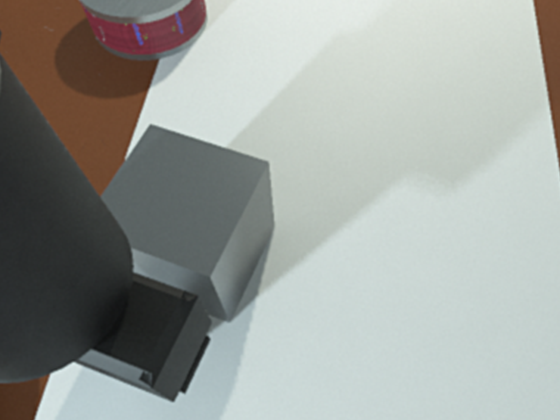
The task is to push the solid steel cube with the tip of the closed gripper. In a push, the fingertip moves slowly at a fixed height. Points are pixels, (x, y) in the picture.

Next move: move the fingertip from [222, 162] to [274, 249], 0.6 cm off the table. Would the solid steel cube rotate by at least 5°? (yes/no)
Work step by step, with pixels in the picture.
In the picture, it goes mostly down.
The center of mass is at [191, 227]. Projected to the push's height, it's at [200, 249].
The push's line passes right of the center of mass.
Pushing down, right of the center of mass, turns it clockwise.
Answer: yes
